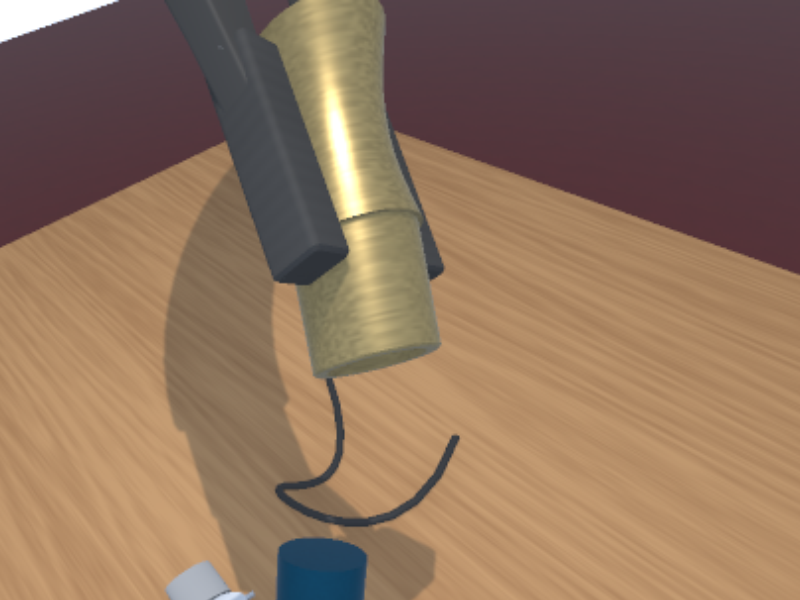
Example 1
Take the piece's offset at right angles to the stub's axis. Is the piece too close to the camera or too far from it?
Too far

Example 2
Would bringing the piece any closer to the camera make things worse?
No

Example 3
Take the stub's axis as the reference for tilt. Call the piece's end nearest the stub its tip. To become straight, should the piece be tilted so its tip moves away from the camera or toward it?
It should be tilted so its tip moves away from the camera.

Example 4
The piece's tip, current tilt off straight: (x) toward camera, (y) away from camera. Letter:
x

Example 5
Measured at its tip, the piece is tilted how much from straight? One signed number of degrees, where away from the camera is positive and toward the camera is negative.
-10°

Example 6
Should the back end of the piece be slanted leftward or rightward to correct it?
It should be slanted rightward.

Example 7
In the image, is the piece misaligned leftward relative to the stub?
No

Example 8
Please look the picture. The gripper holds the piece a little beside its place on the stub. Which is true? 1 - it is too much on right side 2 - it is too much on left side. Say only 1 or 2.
1

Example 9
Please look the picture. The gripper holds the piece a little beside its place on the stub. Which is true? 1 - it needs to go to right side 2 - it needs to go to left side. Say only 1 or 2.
2
